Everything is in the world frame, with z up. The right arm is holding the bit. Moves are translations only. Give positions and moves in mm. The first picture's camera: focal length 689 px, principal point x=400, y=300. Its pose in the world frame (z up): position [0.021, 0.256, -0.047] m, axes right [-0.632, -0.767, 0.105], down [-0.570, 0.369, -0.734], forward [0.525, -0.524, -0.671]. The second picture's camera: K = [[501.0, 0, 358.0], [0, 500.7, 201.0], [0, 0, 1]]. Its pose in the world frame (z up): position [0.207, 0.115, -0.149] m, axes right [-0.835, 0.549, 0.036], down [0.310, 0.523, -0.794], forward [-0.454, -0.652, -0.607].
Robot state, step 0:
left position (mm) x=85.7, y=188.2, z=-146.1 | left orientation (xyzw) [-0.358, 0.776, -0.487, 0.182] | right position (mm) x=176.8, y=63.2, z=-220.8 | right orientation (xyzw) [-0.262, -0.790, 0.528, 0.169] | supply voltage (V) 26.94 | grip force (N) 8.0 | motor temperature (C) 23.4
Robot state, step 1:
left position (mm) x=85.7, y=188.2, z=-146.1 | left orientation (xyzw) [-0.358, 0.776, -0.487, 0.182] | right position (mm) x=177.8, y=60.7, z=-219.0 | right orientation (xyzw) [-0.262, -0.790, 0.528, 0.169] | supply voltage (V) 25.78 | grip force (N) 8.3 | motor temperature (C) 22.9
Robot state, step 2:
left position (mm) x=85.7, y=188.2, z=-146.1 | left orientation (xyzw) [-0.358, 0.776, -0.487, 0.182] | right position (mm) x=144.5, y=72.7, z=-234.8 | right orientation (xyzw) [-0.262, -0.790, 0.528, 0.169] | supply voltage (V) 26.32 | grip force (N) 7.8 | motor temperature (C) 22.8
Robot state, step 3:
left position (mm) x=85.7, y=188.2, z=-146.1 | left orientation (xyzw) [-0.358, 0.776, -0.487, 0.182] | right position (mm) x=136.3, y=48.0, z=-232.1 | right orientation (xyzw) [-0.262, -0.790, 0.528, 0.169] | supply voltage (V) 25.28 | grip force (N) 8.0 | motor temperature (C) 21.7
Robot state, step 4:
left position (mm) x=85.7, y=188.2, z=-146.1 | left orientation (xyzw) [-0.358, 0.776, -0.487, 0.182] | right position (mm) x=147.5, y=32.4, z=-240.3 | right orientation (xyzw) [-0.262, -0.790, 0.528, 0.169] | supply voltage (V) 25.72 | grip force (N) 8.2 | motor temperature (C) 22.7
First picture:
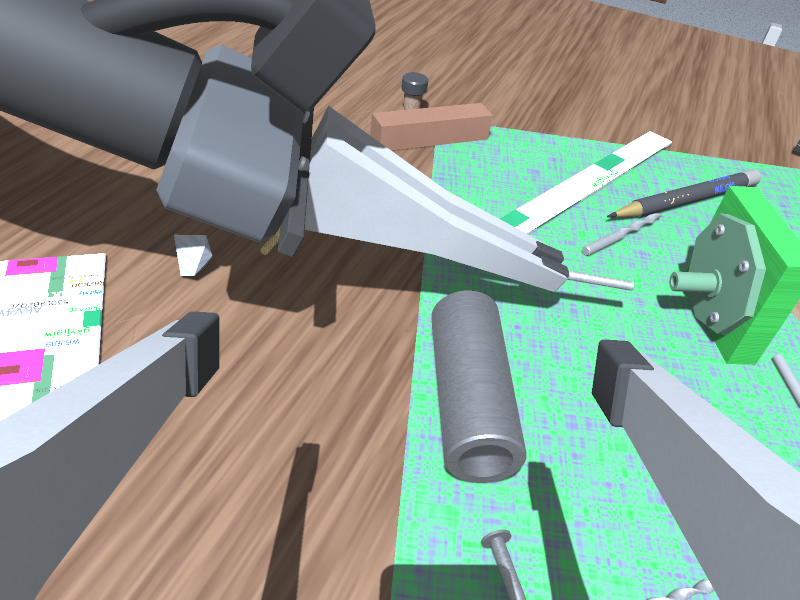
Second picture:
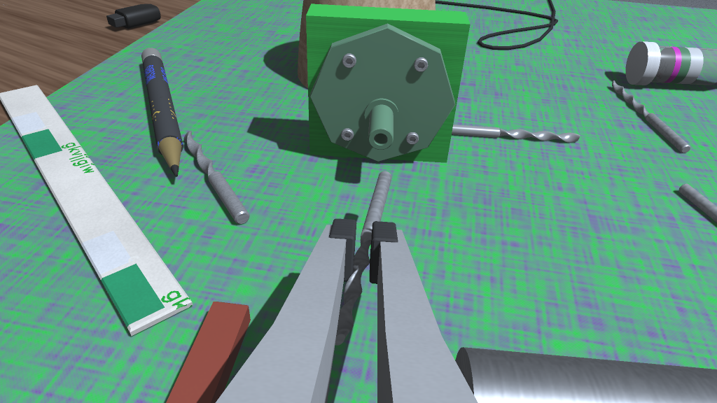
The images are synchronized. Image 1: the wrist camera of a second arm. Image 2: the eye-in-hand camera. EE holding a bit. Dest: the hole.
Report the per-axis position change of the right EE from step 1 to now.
x=-30.3, y=-28.3, z=-21.3
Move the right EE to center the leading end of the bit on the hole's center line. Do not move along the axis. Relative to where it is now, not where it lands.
x=1.6, y=-1.2, z=2.4
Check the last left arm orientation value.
[-0.358, 0.776, -0.487, 0.182]
